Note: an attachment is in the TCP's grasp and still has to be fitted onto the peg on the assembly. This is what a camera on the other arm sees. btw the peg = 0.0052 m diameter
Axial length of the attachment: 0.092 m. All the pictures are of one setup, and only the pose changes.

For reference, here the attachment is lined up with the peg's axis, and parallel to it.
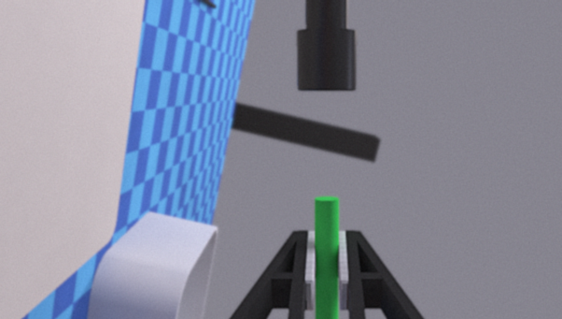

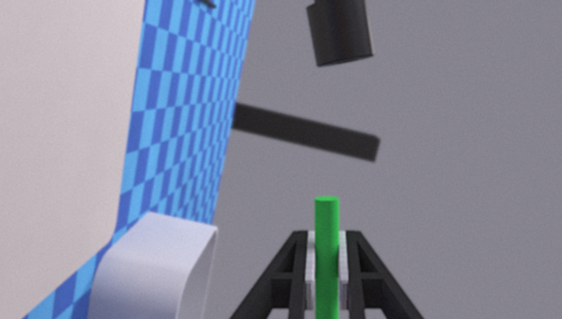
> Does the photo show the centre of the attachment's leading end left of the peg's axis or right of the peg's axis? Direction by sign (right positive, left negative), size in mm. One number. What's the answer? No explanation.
3.8

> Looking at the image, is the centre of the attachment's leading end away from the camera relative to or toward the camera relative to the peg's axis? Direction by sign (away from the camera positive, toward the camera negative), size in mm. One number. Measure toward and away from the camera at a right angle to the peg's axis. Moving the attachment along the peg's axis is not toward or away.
1.3
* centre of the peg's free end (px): (326, 198)

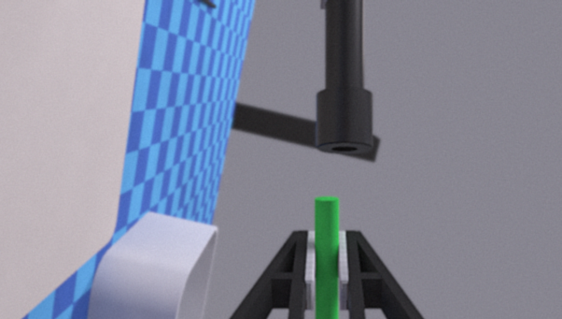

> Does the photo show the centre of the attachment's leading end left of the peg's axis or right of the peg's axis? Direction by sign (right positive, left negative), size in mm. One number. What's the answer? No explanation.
3.7

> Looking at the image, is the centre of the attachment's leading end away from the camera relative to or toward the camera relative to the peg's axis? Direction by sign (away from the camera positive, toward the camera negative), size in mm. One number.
1.2
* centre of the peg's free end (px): (326, 198)

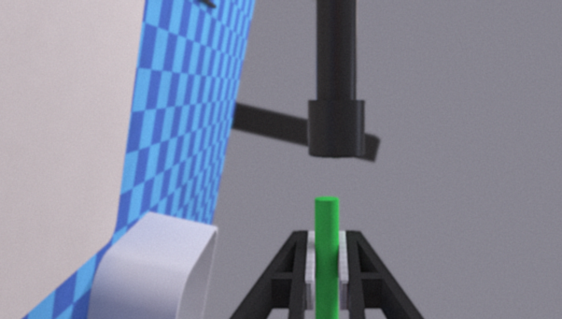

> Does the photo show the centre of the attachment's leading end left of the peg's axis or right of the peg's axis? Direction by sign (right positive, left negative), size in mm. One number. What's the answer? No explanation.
2.0

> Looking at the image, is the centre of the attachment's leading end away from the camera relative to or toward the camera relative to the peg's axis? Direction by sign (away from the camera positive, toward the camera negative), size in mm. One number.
2.4
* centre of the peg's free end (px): (326, 198)

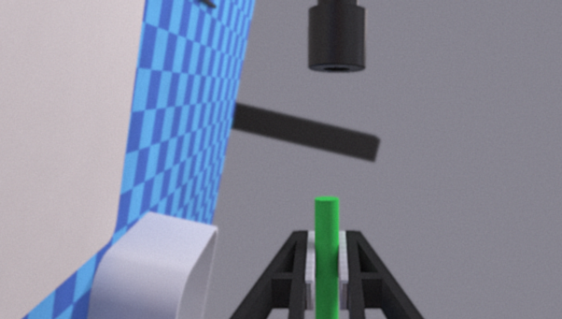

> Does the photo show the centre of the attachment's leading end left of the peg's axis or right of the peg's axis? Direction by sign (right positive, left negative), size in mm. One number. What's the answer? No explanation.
2.1

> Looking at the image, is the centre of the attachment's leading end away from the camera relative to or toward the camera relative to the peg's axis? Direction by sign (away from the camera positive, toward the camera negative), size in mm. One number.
2.4
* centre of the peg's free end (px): (326, 198)

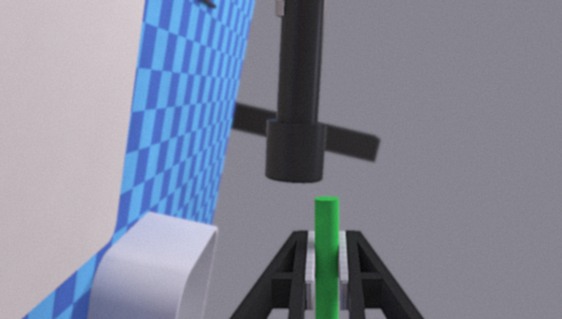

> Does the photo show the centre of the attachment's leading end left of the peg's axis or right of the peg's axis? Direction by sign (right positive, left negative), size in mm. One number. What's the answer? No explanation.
-6.9

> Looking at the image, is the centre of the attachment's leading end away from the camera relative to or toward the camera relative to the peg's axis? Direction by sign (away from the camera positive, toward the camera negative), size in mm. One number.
-2.2
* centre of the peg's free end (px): (326, 198)

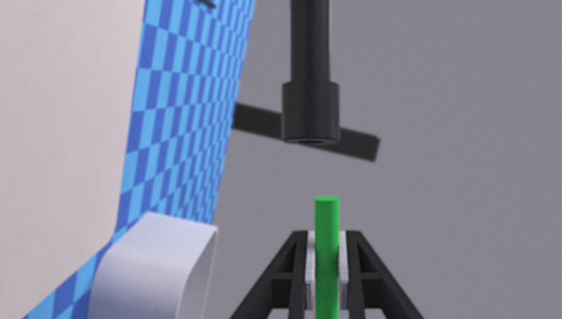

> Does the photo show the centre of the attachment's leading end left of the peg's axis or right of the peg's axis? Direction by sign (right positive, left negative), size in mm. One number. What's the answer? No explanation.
-3.3

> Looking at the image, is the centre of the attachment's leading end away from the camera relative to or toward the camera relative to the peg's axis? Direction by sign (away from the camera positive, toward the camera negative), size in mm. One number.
-0.1
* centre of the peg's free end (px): (326, 198)
